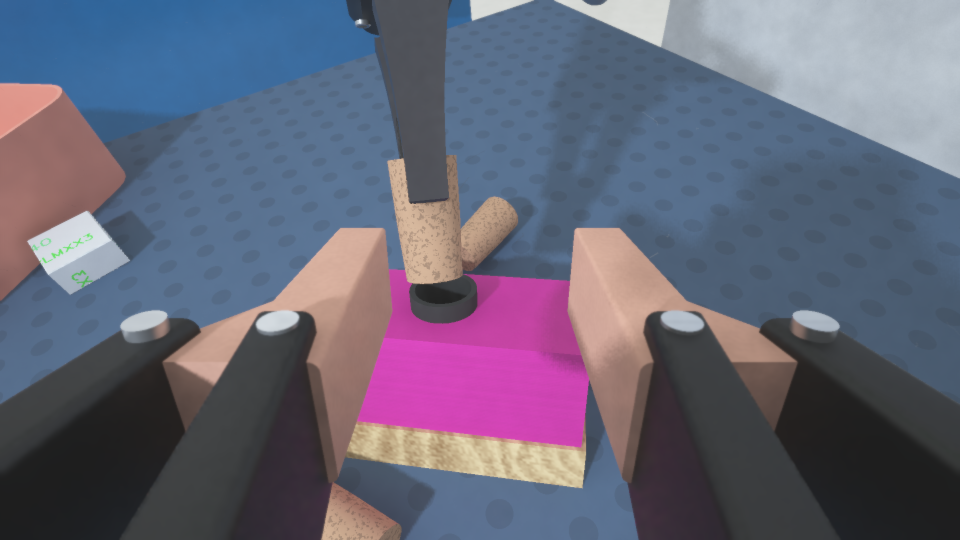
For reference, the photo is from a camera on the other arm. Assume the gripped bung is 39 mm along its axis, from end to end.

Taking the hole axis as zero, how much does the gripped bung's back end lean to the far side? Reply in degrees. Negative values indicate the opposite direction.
19
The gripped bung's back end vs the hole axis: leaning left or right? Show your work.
Tip at [434, 277]
20 mm back along its center line: [428, 218]
If it were straight, that would be at [430, 222]
The difference has a component of 1.9 px left
At about 3.11 px/mm, that's 1.9 / 3.11 = 0.6 mm
Its back end leans asin(0.6 / 20) = 2° that way, so its tip points right
Answer: Left
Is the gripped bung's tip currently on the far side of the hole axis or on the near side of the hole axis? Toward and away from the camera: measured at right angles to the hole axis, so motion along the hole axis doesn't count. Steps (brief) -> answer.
Tip at [434, 277], hole at [443, 288]
Gap along the axis ≈ 12.6 mm
Pushed straight in, it lands at [437, 308]
Its miss has a component of 19.4 px to the near side
Scale that way ≈ 1.49 px/mm
Offset = 19.4 / 1.49 = 13.0 mm
Answer: Near side
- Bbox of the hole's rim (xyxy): [414, 274, 471, 303]
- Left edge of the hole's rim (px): [414, 290]
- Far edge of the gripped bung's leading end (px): [435, 272]
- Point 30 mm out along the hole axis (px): [437, 213]
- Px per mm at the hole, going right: 2.7
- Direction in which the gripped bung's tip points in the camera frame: [0.09, 0.98, 0.19]
